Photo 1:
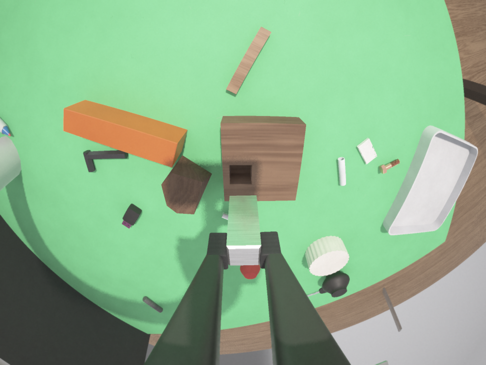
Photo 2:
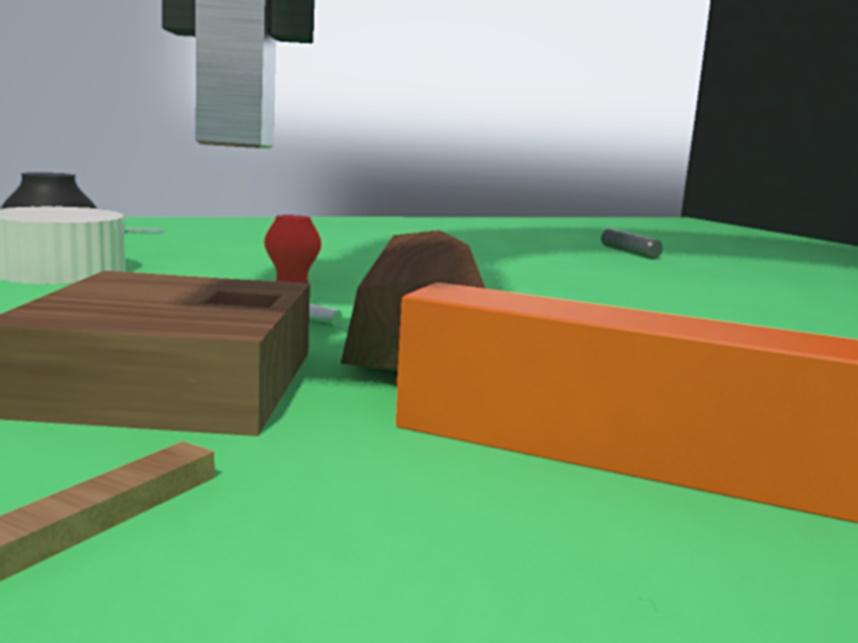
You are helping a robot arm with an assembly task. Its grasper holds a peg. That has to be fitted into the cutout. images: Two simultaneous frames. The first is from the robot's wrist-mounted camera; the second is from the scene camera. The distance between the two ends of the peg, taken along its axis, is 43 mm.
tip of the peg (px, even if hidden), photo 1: (243,204)
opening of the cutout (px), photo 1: (240,175)
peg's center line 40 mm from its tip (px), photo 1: (243,252)
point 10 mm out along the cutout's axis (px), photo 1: (240,181)
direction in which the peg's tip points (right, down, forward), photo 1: [-0.01, -0.54, 0.84]
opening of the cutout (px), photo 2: (242,298)
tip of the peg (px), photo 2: (236,146)
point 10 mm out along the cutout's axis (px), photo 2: (242,263)
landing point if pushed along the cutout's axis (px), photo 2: (235,298)
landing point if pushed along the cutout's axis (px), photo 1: (242,173)

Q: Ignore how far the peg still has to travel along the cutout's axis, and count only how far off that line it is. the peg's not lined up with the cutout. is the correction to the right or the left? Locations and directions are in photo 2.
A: to the right

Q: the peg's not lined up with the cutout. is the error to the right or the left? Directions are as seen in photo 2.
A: to the left

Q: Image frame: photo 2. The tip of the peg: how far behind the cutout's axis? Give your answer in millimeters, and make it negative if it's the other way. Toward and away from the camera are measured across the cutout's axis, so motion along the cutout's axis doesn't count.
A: -1
